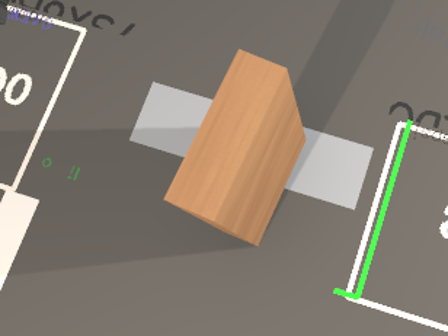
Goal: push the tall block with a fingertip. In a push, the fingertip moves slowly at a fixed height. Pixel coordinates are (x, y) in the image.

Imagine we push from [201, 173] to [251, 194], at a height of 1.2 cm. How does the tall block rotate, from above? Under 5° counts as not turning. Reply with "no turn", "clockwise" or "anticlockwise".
anticlockwise
